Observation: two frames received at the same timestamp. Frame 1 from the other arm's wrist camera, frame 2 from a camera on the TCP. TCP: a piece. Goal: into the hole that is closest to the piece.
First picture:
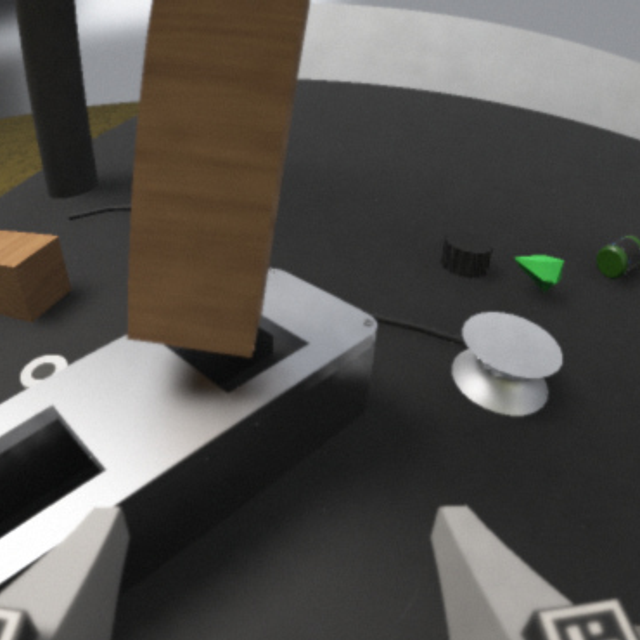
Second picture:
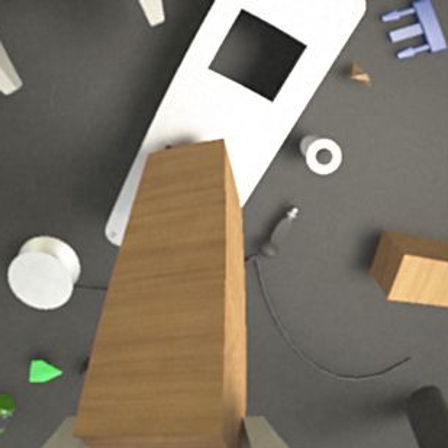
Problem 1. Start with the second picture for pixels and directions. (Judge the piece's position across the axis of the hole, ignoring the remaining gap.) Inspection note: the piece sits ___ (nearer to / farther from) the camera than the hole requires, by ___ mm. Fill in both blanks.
Nearer to, 12.3 mm
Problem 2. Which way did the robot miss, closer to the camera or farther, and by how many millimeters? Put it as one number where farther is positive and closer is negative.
-12.3 mm
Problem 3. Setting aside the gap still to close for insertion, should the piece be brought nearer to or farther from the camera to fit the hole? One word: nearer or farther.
farther
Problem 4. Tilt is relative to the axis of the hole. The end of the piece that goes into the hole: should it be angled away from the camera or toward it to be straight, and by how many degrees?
Away from the camera, 13°
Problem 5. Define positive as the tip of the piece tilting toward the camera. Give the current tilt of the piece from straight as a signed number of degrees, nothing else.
13
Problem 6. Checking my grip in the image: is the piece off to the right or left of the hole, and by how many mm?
Right, 7.0 mm
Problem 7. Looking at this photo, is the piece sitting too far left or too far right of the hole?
It's sitting too far right.
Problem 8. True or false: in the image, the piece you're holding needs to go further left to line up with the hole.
True
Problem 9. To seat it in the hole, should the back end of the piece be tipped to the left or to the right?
right
